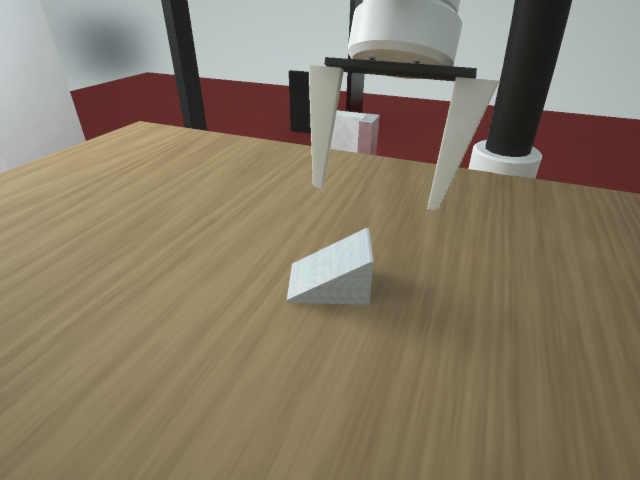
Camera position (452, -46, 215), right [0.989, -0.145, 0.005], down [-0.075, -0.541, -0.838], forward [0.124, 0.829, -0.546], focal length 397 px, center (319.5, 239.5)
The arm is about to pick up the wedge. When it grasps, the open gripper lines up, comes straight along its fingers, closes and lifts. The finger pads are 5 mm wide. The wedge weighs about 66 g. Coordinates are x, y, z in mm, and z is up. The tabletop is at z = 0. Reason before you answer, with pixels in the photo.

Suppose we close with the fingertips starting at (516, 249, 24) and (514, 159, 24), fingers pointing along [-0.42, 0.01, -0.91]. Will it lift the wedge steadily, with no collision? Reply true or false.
Open fingertips: (341, 234) and (362, 302)
Their height above the table: 24 mm
Way in: clear.
The fingers overlap it by 21 mm from their tips.
Width at the pads: 50 mm
Once gripped, the pads press on it about 10° from head-on.
Weight: about 66 g
Center of mass: (340, 271)
The pads can hold that.
Answer: true
